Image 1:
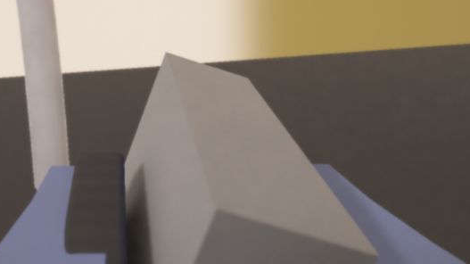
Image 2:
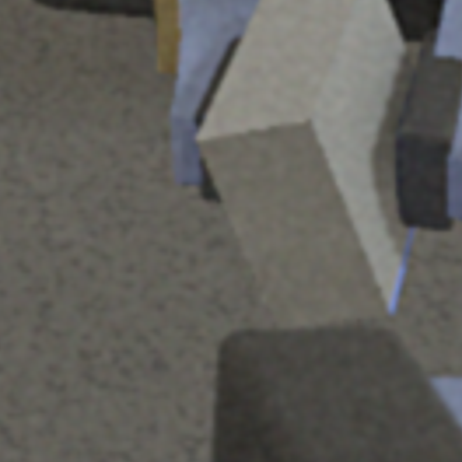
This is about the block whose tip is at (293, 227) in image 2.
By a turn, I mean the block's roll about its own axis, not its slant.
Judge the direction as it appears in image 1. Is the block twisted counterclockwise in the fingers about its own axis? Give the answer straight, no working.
No
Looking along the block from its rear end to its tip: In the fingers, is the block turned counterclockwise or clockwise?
Clockwise
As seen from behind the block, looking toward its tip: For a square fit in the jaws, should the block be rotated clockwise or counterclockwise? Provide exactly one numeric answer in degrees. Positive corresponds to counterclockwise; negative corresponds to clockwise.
18
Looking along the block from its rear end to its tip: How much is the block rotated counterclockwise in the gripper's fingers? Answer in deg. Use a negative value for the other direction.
-18
